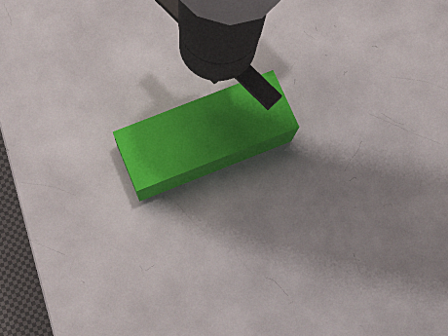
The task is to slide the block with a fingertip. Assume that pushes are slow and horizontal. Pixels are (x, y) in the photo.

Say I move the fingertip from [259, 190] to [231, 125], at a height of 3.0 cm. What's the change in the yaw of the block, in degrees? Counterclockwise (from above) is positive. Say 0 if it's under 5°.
21
